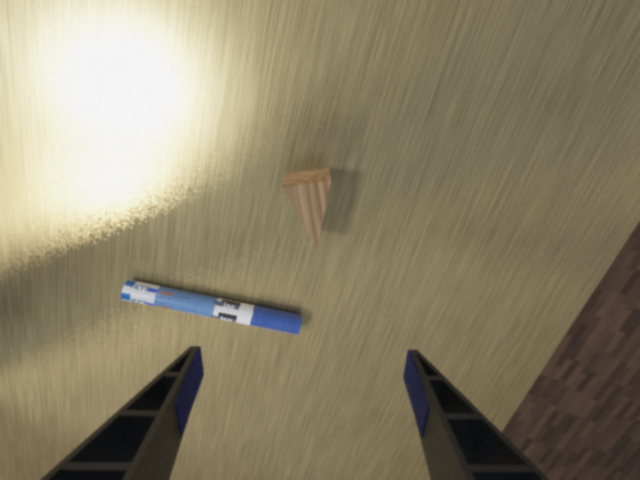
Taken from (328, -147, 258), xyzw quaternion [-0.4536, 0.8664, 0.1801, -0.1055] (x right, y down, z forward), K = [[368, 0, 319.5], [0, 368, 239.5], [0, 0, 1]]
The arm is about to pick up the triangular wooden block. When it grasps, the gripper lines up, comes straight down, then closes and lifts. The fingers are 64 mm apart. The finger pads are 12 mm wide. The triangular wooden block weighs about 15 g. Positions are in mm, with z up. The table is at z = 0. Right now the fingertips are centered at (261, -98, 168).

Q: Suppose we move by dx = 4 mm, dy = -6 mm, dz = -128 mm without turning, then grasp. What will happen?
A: The fingers miss it, and close on air.

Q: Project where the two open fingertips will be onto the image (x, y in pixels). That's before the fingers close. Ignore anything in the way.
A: (261, 206) and (363, 209)

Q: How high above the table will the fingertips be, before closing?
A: 39 mm
